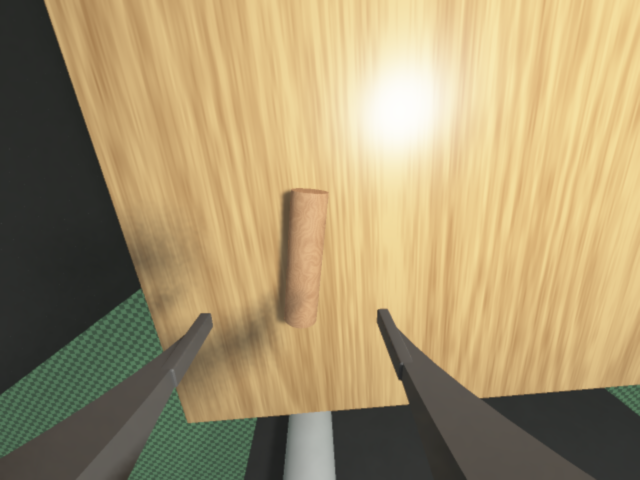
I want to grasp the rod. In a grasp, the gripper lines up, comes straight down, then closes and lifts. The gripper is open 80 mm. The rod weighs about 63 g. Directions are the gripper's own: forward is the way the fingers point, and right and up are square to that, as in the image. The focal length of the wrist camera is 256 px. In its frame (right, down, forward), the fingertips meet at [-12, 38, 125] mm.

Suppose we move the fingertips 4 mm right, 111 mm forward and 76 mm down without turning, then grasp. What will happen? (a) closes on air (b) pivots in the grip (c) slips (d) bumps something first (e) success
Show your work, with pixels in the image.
Open fingertips: [269, 317] and [350, 315]
Their height above the table: 18 mm
Way in: clear.
The fingers overlap it by 14 mm from their tips.
Width at the pads: 31 mm
Once gripped, the pads press on it about 10° from head-on.
Weight: about 63 g
Center of mass: [304, 259], 61 mm horizontally from the middle of where it's gripped
The pads can hold that.
Answer: e
